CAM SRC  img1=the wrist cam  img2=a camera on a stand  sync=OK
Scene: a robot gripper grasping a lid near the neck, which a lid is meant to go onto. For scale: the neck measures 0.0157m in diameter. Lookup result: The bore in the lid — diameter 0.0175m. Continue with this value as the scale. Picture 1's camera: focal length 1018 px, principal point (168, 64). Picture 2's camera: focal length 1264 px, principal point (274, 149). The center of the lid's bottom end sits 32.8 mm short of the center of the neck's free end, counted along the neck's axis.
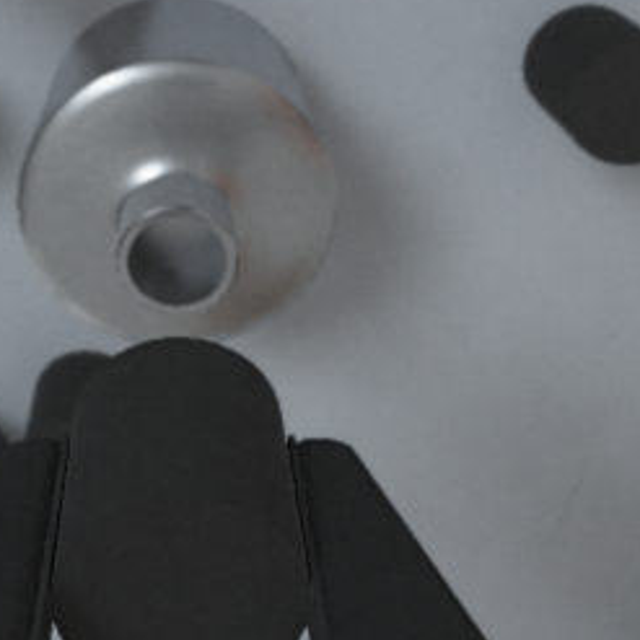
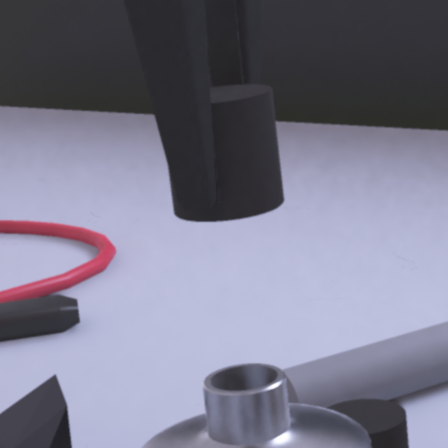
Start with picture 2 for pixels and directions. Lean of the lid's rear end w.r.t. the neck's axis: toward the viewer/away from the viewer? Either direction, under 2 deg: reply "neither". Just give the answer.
neither
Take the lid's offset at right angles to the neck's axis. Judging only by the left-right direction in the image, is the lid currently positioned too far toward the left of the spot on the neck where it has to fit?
No
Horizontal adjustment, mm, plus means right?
-1 mm
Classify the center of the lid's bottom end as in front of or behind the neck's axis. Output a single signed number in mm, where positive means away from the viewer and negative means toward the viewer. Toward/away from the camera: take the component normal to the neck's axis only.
0
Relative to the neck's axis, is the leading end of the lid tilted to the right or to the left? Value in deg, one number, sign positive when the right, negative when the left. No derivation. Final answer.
1
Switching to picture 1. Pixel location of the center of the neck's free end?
(177, 262)
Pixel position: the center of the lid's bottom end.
(178, 424)
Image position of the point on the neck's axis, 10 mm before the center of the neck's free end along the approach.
(177, 304)
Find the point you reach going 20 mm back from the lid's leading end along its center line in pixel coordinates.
(180, 593)
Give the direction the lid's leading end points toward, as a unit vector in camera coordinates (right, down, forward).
[0.00, -0.32, 0.95]
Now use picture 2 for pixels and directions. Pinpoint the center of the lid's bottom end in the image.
(229, 207)
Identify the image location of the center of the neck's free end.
(243, 377)
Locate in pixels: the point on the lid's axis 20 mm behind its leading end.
(216, 99)
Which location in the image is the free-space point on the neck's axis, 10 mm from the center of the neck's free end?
(238, 326)
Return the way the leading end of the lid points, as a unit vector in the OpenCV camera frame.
[0.11, 0.98, 0.19]
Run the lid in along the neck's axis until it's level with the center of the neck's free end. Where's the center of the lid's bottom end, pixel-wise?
(247, 378)
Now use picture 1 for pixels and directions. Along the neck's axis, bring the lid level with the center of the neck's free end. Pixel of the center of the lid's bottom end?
(177, 257)
